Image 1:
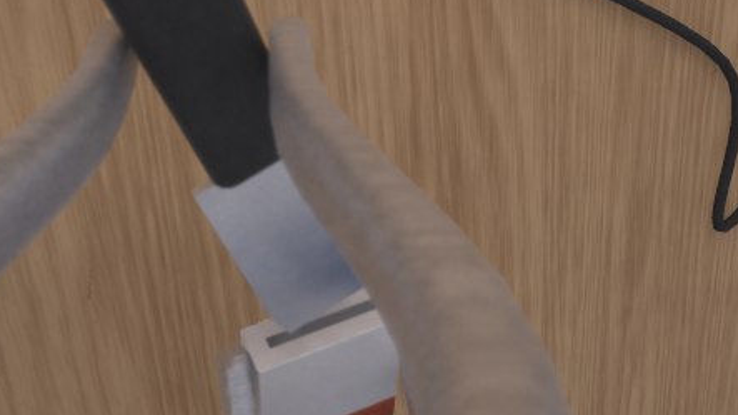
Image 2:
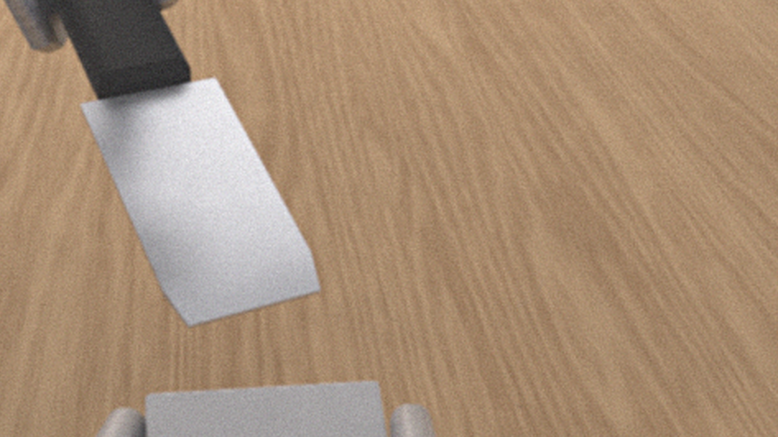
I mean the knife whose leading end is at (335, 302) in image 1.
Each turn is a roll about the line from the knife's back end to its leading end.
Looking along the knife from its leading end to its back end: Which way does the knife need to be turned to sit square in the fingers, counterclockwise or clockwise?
counterclockwise

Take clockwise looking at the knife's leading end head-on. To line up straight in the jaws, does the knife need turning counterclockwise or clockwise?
counterclockwise

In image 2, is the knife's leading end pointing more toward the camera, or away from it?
toward

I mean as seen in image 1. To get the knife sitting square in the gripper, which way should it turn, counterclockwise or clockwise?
clockwise
